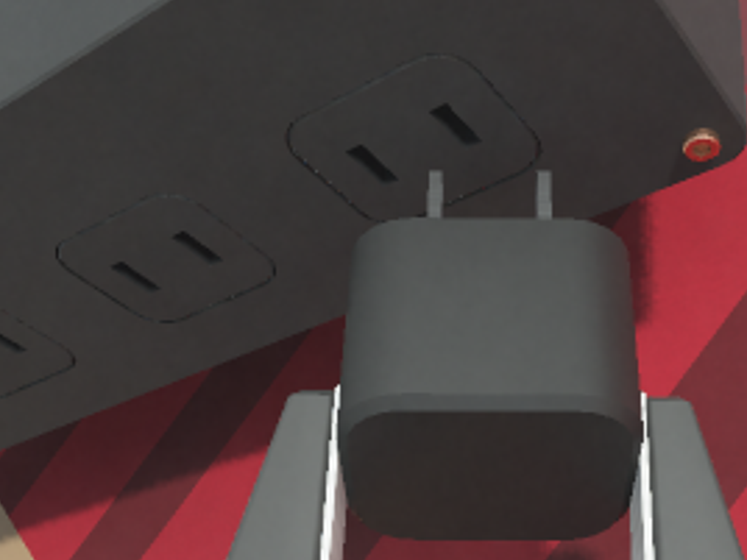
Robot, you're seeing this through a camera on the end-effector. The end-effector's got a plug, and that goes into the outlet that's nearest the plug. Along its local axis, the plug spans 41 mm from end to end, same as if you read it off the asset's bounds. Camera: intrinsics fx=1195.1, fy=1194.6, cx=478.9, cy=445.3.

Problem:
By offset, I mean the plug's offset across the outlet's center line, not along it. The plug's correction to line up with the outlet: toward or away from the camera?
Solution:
Toward

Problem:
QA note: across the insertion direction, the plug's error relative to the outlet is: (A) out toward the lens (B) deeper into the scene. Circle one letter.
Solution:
B

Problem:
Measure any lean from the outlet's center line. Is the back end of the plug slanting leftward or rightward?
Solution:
It slants rightward.

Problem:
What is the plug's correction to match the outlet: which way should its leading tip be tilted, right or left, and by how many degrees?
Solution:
Right, 2.4 degrees

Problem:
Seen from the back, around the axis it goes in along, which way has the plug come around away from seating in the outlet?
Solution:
Clockwise

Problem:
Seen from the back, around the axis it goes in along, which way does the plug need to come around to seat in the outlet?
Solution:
Counterclockwise

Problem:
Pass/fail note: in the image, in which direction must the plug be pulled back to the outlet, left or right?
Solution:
Left

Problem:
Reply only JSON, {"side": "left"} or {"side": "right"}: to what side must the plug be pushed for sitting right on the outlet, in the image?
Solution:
{"side": "left"}

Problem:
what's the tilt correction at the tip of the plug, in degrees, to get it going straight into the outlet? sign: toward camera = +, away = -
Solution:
+4.9°
